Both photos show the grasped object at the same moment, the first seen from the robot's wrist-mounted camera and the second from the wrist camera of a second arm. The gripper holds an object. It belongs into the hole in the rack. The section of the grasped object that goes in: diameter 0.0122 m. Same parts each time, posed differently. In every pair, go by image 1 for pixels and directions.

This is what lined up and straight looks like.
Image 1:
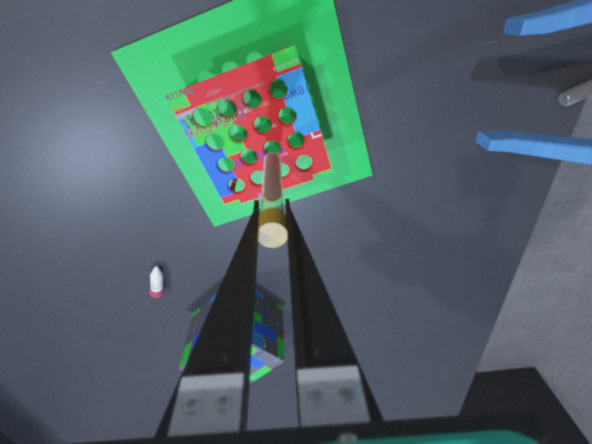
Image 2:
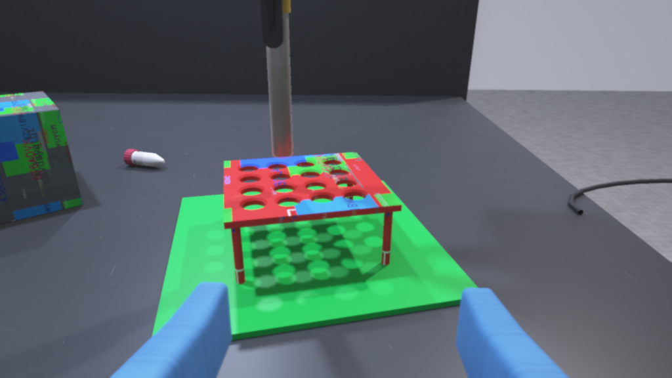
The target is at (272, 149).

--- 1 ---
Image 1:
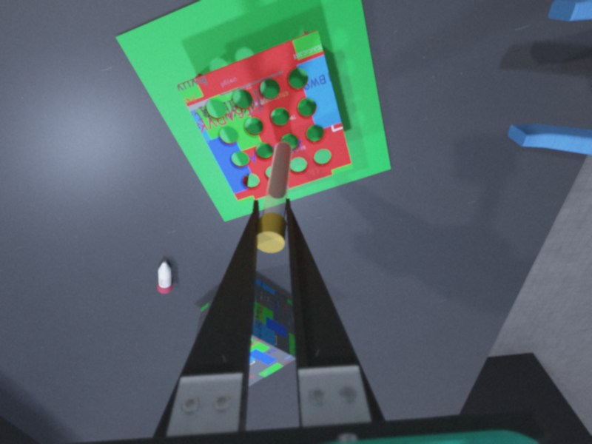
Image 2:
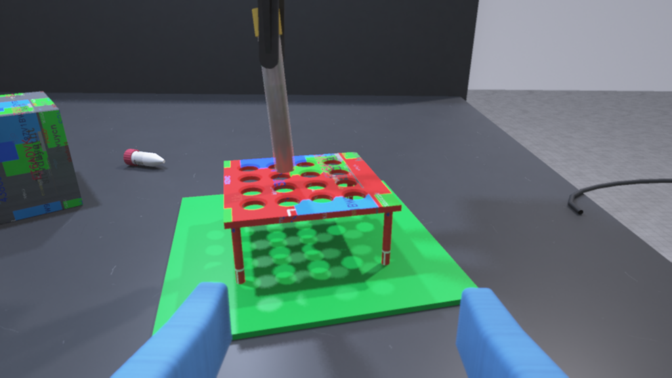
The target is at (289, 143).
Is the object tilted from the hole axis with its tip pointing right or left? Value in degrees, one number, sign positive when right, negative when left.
7
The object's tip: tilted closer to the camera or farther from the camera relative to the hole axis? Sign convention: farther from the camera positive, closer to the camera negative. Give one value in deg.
-5
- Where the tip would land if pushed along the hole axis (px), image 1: (283, 143)

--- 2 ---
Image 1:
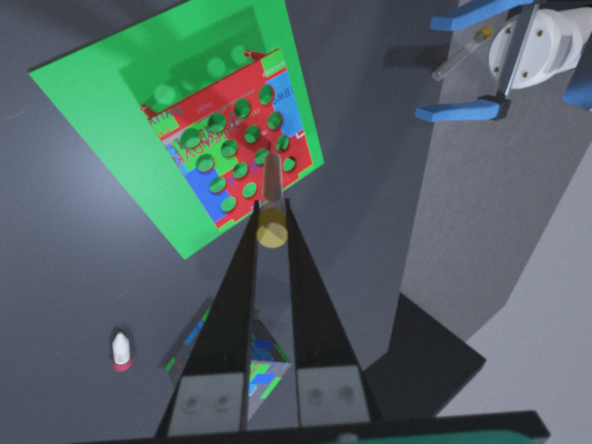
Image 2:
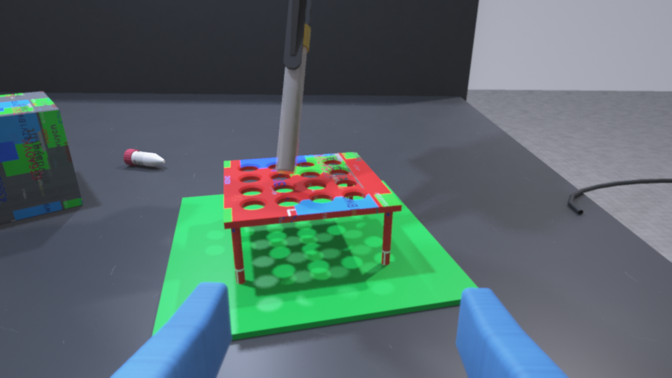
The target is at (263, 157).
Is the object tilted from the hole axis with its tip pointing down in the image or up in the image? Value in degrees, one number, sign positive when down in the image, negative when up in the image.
-19
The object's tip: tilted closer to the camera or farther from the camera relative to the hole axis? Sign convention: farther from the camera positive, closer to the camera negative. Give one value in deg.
26
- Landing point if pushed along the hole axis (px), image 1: (265, 155)

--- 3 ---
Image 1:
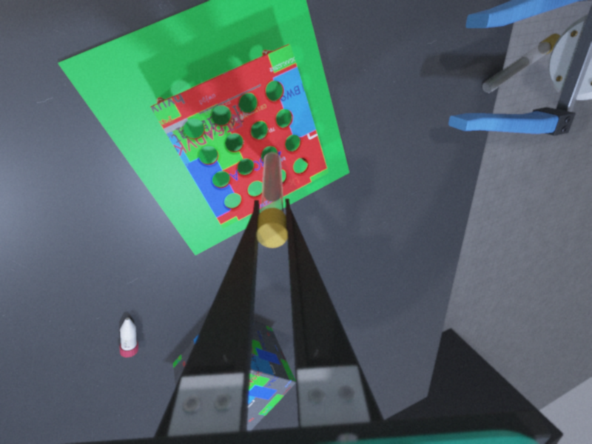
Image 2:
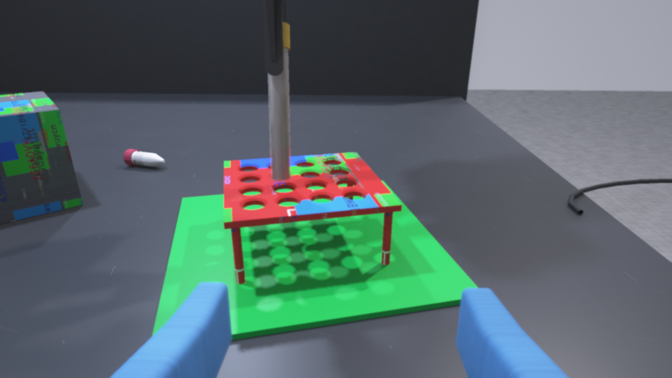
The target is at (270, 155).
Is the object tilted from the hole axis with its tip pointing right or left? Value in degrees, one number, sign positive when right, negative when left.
20
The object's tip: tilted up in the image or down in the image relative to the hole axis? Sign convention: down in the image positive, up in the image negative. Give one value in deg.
-4
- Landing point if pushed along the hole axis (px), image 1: (270, 158)

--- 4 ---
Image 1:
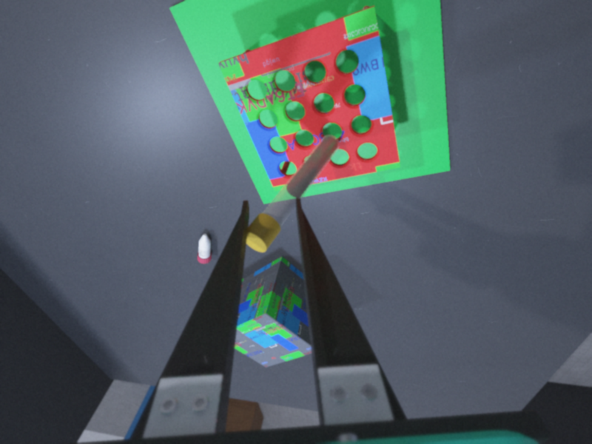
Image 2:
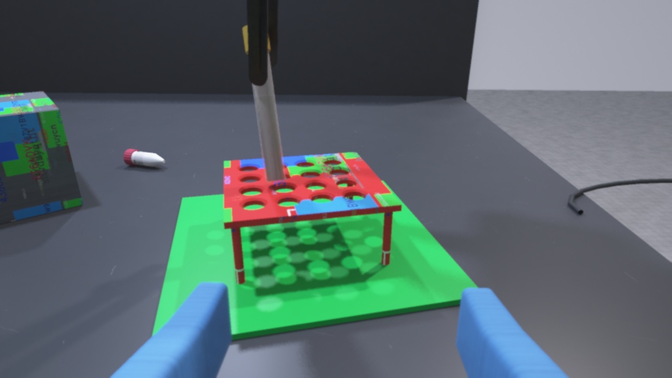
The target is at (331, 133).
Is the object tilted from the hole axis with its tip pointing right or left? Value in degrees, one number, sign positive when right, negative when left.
18
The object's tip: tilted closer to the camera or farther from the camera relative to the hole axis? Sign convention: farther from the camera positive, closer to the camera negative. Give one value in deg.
-12
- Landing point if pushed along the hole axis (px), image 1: (332, 139)

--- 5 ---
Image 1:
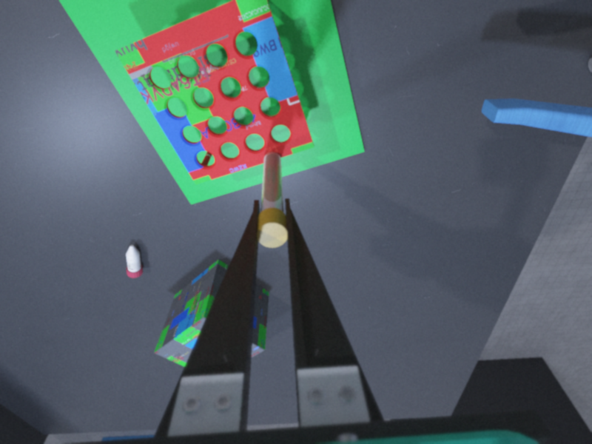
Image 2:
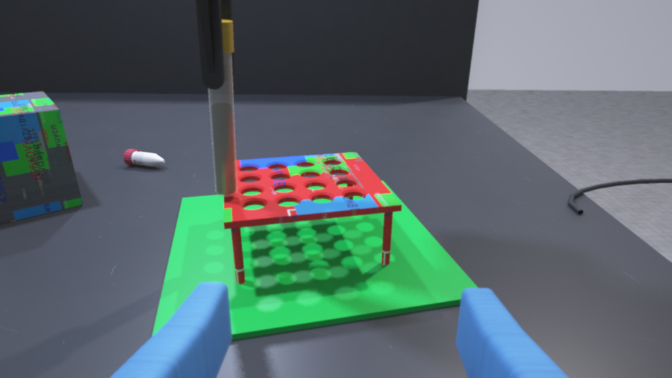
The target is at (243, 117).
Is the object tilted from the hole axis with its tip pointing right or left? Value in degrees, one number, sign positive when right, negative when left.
-2
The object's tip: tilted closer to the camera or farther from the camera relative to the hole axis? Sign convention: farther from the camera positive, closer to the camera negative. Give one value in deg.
4
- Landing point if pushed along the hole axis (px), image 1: (272, 157)
